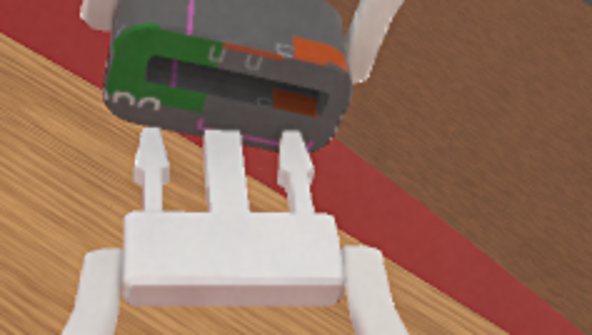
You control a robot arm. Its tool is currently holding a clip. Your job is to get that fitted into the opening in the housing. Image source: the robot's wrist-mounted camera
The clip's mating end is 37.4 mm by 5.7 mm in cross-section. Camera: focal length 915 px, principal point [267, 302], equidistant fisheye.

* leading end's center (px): [220, 138]
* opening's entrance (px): [237, 86]
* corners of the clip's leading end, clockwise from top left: [142, 127], [300, 131], [296, 150], [141, 146]
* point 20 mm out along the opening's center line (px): [238, 149]
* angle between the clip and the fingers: 15.9°
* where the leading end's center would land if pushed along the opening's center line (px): [220, 128]
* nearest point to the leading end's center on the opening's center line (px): [237, 96]
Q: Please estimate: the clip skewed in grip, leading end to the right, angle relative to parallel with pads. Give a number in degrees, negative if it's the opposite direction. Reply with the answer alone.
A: -3.9
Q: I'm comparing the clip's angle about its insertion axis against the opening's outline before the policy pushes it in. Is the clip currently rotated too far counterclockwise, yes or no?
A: Yes.
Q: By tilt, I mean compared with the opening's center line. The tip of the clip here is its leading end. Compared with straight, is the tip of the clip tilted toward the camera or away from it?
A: The tip is tilted 4.1° toward the camera.
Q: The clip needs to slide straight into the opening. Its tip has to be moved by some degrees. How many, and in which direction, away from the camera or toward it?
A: 4.1 degrees, away from the camera.
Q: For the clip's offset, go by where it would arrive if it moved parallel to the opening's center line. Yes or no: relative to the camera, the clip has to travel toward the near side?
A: Yes
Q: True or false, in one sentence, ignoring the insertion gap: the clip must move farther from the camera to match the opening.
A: False, it must not move farther from the camera.
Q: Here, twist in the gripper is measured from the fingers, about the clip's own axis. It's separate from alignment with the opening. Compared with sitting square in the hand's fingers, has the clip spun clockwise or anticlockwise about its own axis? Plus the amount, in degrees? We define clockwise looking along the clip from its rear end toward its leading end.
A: 6.5° clockwise
